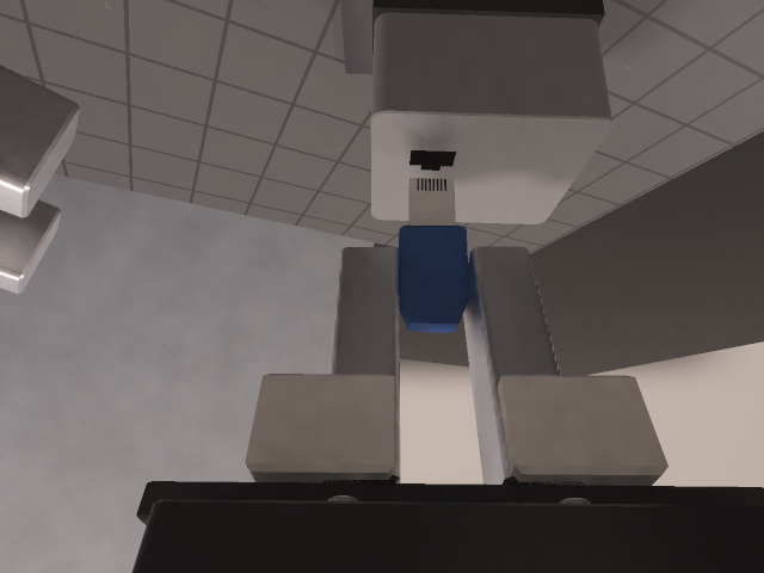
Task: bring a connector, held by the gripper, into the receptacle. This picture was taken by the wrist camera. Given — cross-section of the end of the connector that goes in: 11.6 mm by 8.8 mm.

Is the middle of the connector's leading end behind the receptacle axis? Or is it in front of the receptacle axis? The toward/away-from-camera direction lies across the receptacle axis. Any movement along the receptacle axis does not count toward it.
behind
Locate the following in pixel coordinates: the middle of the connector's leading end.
[430, 183]
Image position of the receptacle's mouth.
[432, 158]
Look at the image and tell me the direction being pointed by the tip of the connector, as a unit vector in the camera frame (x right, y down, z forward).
[0.02, -0.94, 0.34]
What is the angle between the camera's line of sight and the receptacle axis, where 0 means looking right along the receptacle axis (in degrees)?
56
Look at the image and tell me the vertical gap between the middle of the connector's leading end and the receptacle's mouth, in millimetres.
7.1
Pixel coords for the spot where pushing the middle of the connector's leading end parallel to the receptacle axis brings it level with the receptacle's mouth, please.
[430, 161]
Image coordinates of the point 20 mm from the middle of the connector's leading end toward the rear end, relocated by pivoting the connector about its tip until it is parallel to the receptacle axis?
[431, 253]
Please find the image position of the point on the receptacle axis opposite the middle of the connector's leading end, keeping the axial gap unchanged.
[432, 181]
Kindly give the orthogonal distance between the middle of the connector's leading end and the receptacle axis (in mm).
1.3
